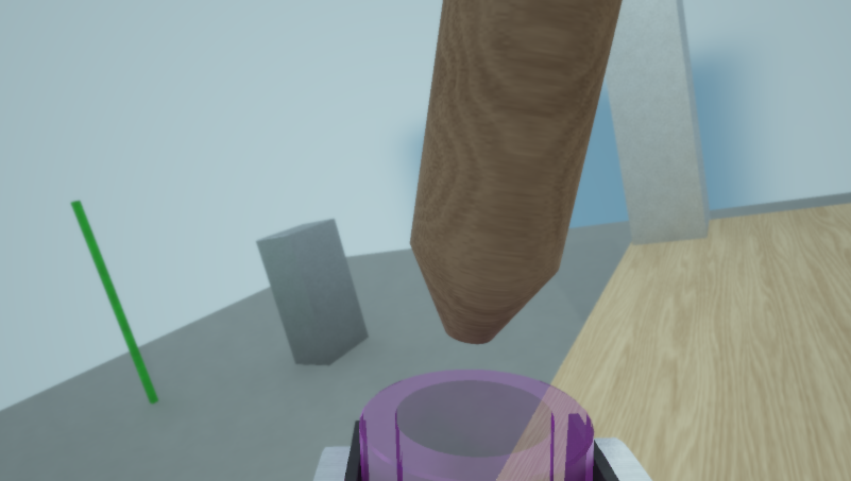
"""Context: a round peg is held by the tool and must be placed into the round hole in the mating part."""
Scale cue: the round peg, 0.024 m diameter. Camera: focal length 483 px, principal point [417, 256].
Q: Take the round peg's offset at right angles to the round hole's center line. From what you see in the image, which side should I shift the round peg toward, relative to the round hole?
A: The right
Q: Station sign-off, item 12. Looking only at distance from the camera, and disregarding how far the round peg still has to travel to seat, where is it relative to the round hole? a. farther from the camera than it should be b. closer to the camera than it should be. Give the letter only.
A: a
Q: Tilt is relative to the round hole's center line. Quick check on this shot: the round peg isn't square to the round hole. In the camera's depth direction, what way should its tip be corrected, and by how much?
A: Toward the camera, 7°
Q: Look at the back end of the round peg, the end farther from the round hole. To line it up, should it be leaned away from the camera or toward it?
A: Away
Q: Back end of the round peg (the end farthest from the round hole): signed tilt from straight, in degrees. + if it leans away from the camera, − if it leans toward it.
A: -7°
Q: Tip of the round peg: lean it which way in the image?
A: Right
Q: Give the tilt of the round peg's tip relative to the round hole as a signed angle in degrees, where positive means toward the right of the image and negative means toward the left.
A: -10°
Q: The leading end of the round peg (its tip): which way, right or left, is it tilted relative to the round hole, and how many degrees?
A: Left, 10°
